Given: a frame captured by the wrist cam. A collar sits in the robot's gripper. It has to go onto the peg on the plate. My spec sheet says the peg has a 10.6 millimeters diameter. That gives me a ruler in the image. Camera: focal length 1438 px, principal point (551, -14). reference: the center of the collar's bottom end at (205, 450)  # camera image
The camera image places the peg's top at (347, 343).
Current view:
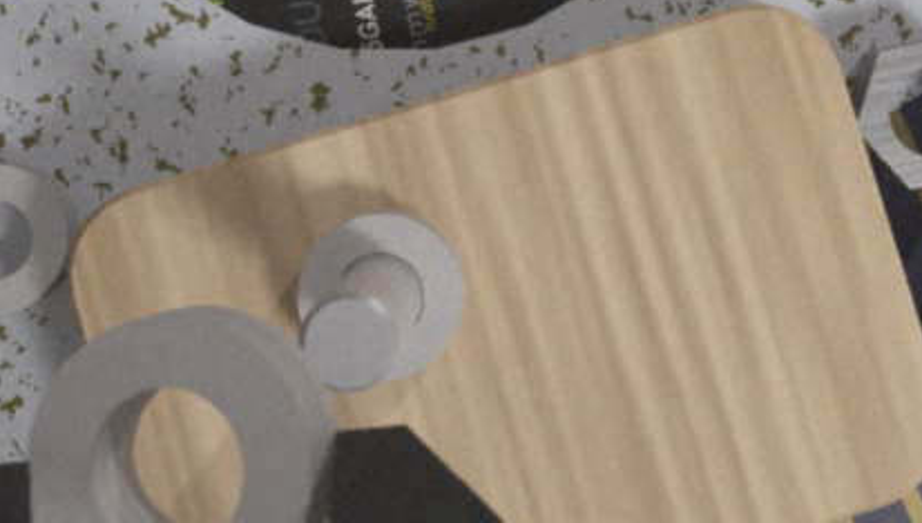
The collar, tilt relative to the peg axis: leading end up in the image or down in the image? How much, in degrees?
3° down
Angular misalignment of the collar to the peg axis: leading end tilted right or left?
Right
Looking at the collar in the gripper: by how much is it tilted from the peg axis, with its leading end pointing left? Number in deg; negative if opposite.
-11
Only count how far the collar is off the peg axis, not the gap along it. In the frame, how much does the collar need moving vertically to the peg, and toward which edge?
1.4 mm, toward the bottom edge
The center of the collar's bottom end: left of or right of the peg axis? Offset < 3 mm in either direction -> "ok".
Left
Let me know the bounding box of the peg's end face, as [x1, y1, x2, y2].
[304, 299, 391, 387]
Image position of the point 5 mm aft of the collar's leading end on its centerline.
(175, 466)
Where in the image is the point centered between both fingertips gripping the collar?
(188, 481)
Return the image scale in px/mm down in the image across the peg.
9.7
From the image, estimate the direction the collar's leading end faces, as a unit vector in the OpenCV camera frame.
[0.18, 0.10, 0.98]
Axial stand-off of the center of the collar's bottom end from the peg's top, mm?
Can't tell exactly when looking along the axis: roughly 35 to 52 mm. A side view would help.
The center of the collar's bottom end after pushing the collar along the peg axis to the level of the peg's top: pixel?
(310, 329)
